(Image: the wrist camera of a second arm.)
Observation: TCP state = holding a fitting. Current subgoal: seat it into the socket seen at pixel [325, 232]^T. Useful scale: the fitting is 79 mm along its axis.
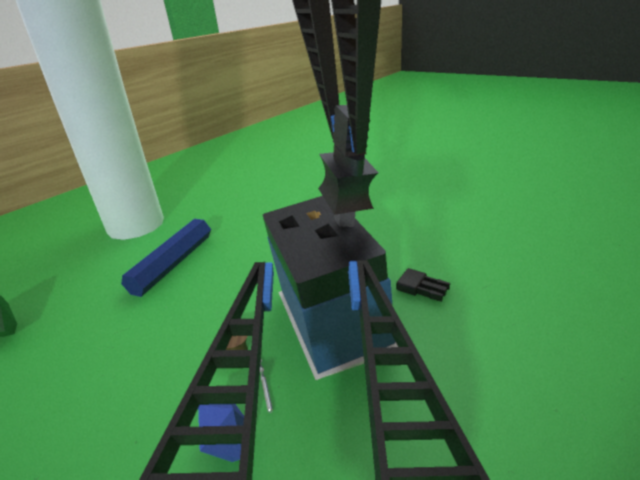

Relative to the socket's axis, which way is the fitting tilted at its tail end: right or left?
Right
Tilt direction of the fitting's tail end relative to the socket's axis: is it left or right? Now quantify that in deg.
Right, 11°
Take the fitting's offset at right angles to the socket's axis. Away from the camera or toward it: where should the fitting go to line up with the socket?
Toward it
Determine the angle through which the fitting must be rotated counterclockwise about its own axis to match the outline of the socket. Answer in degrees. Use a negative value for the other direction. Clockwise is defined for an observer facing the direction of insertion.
2
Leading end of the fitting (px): (343, 221)
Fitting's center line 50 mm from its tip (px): (348, 156)
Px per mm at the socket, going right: 1.4
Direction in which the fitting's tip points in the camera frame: [-0.03, 0.80, 0.60]
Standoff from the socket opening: 2 mm
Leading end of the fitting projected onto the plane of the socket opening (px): (343, 223)
